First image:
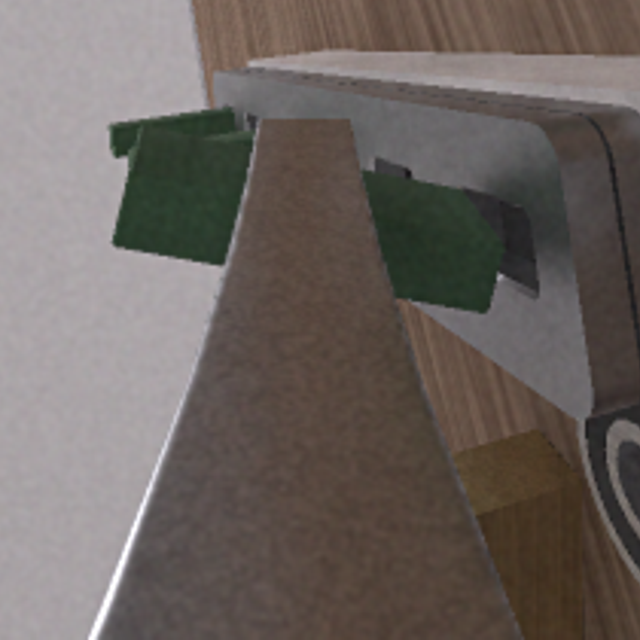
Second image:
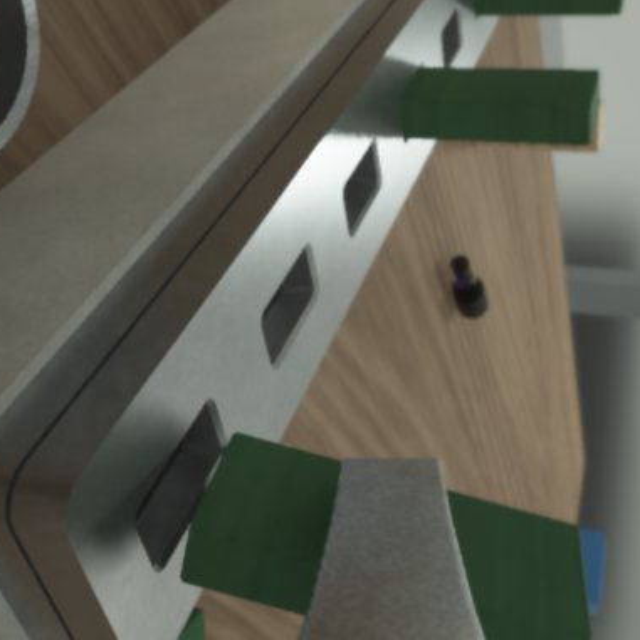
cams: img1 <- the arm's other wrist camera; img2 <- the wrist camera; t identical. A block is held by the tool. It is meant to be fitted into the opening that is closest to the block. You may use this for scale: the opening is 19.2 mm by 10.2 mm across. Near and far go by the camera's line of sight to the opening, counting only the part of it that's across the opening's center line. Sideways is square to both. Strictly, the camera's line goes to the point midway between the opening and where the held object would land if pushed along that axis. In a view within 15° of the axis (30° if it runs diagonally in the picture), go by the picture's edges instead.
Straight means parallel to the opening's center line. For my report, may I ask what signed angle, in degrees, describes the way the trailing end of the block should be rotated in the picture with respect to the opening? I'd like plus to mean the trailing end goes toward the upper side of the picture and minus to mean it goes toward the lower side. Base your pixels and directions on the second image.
+5°

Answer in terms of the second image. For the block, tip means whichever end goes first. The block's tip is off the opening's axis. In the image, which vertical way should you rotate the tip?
Down

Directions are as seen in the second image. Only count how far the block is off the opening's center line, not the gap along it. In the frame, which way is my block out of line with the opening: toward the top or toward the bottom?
bottom

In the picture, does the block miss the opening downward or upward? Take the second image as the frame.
It misses downward in the picture.

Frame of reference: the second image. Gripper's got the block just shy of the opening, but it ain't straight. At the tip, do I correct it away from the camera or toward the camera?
Away

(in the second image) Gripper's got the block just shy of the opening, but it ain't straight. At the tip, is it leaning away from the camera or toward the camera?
Toward

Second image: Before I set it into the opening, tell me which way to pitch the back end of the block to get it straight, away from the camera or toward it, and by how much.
Toward the camera by 19°

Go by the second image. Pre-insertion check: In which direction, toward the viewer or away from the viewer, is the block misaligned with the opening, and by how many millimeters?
Toward the viewer, 1.3 mm

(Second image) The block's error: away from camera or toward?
Toward the camera.

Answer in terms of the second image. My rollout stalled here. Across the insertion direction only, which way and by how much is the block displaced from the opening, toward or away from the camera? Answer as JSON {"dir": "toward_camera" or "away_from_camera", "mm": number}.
{"dir": "toward_camera", "mm": 1.3}
